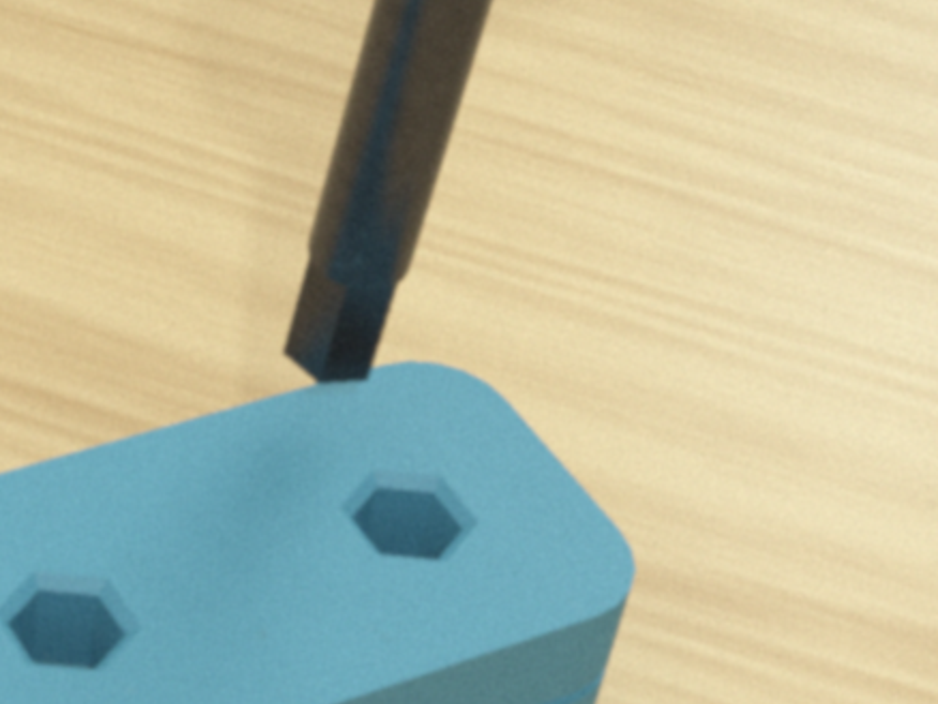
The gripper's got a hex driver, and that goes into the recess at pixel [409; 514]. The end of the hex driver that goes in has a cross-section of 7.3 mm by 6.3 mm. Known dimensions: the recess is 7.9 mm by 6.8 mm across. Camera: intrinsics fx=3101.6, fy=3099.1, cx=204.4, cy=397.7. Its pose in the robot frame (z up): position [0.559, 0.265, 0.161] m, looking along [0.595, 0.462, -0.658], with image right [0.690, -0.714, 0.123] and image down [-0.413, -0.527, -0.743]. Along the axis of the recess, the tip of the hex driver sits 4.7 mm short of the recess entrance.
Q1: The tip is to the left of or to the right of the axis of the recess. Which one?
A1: Left
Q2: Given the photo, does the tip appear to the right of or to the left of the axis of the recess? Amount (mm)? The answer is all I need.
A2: 8 mm left
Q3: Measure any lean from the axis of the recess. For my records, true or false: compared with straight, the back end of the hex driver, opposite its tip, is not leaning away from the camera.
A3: True
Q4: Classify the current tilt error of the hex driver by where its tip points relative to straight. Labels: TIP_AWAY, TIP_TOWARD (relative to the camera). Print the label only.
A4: TIP_AWAY
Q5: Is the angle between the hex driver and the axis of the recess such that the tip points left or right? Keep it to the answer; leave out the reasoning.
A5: Left
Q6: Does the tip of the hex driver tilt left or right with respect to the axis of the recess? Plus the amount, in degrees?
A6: 4° left
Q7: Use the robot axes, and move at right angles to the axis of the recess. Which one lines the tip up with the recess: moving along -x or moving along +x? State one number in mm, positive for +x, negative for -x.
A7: -4
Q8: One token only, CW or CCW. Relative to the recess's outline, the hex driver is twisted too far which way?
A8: CCW
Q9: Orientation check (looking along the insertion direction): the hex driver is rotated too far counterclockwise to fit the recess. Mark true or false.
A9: True
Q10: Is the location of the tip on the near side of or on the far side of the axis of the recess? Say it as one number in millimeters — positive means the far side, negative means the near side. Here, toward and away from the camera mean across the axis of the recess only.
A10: 9
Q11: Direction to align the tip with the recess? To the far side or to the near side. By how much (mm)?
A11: 9 mm to the near side
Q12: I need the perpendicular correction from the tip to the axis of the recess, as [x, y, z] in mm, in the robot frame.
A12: [-3.6, -11.7, 0.0]
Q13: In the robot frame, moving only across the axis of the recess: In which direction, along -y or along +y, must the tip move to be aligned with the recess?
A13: -y
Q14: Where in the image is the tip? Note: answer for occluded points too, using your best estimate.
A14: (329, 354)
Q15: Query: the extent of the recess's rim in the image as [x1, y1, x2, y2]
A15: [356, 479, 462, 551]
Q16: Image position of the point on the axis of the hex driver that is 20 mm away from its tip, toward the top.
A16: (391, 144)
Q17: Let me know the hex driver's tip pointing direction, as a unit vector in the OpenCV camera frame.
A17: [-0.17, 0.68, 0.71]
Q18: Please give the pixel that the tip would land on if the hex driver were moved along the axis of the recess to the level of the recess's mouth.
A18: (319, 404)
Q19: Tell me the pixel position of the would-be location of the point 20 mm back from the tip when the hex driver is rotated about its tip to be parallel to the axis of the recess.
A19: (374, 127)
